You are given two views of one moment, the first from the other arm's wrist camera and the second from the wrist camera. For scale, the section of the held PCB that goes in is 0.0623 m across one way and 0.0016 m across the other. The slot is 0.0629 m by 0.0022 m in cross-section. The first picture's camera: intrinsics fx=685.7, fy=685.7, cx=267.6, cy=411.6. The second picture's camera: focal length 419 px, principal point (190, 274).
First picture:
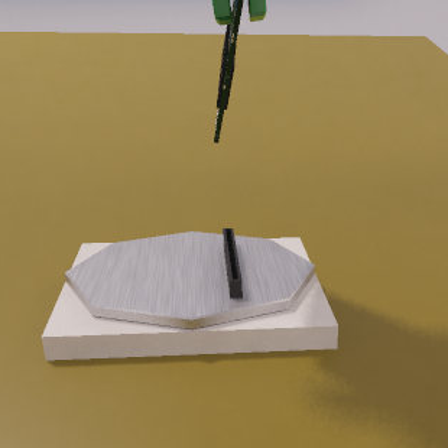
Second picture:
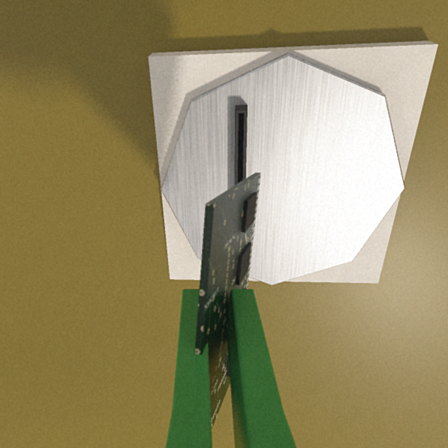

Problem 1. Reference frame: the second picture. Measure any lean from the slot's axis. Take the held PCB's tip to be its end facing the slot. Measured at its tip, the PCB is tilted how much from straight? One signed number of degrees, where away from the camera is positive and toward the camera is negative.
+16°

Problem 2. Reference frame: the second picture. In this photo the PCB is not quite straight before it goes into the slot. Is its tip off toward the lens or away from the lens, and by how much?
Away from the lens, 16°

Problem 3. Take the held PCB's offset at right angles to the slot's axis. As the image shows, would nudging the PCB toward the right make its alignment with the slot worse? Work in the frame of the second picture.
Yes

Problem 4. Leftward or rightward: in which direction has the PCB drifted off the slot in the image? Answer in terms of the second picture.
Rightward

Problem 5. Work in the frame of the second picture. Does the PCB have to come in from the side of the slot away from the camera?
Yes

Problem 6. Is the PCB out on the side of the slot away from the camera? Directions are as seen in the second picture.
Yes

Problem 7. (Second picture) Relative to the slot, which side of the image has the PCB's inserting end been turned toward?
Right

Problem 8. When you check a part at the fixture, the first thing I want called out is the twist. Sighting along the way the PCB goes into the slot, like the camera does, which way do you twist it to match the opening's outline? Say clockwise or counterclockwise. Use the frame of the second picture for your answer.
counterclockwise

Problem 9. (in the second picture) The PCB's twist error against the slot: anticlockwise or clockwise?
The twist error is clockwise.
